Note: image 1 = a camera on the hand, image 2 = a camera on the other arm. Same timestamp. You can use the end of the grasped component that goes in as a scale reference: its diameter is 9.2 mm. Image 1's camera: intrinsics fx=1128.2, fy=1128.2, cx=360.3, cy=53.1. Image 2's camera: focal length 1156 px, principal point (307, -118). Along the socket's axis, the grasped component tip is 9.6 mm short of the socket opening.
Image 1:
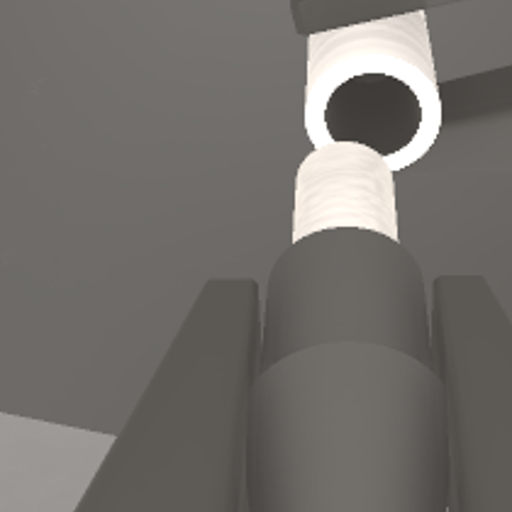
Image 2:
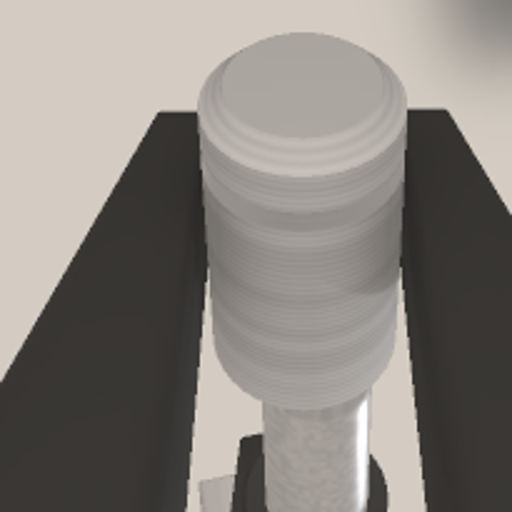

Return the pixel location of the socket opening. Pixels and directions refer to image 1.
(373, 116)

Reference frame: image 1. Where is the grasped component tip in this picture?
(344, 181)

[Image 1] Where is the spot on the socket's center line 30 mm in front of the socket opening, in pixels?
(384, 304)

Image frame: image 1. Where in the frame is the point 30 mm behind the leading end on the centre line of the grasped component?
(347, 410)

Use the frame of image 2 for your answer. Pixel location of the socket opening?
(304, 328)

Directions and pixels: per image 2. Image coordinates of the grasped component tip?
(316, 373)

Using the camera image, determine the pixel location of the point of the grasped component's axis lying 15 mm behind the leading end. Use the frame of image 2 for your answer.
(316, 483)

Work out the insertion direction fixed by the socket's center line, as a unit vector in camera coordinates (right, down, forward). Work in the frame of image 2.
[0.00, -0.86, -0.50]

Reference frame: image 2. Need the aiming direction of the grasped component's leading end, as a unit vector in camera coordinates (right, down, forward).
[0.00, -0.86, -0.50]

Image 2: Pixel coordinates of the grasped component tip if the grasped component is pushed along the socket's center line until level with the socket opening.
(316, 293)

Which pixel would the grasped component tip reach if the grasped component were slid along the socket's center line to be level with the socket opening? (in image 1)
(343, 130)

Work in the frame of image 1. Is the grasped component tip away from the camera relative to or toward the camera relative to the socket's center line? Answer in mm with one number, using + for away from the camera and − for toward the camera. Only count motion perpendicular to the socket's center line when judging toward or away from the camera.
+1.5

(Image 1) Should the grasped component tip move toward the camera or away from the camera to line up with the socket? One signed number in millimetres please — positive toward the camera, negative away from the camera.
+1.5

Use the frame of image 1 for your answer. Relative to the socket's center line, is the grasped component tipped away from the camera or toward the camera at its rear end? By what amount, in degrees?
0°

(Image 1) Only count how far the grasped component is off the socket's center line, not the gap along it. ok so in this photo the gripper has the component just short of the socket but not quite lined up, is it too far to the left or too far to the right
too far to the left

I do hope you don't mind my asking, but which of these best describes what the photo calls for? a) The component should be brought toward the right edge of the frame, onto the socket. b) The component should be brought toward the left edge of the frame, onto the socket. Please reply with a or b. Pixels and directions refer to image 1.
a
